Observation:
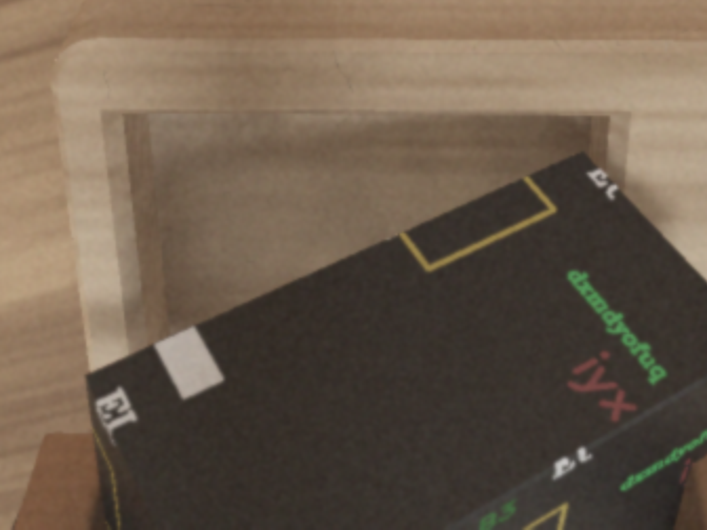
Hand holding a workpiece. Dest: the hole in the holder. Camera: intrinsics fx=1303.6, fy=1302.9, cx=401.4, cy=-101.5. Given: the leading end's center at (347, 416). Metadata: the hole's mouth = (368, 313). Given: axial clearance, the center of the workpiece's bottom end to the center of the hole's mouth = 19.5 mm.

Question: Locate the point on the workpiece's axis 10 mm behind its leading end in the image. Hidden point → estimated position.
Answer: (395, 491)

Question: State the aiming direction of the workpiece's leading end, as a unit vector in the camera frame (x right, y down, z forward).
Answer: [-0.53, -0.52, 0.68]

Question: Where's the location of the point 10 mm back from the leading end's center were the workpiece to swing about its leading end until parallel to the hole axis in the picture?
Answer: (343, 493)

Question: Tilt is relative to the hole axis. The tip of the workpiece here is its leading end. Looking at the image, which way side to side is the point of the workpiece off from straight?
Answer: Left

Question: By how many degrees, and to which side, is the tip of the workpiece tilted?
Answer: 33° to the left

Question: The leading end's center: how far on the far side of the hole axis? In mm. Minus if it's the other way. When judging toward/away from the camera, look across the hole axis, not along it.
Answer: -3

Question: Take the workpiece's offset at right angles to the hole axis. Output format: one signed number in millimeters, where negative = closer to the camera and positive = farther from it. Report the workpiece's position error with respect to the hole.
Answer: -3

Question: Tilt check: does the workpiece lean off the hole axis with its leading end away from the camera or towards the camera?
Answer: towards

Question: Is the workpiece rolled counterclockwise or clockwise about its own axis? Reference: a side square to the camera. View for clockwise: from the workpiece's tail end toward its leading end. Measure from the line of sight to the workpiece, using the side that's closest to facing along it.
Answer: clockwise

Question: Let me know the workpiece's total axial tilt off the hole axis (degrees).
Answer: 34°
